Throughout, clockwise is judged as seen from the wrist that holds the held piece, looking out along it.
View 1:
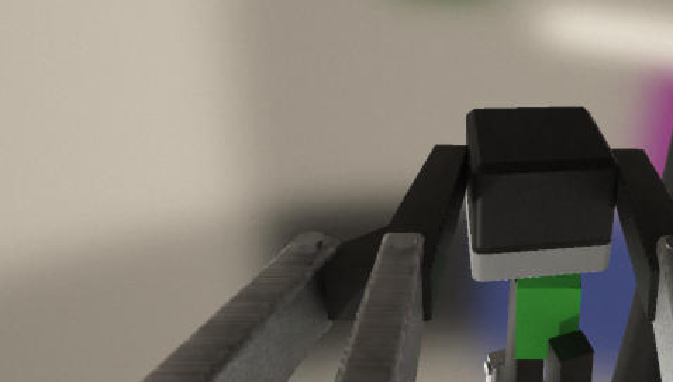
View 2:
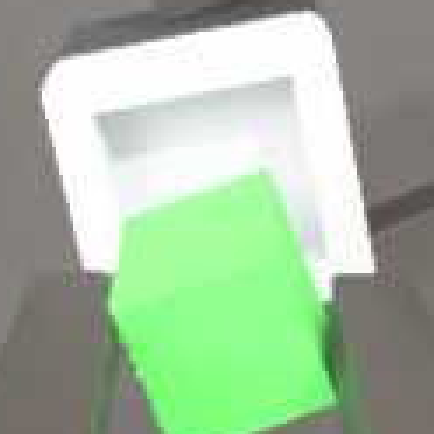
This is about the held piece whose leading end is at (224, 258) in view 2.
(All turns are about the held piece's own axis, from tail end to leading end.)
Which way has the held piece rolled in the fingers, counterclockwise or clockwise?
counterclockwise
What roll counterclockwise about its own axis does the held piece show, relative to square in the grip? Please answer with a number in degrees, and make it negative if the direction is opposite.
22
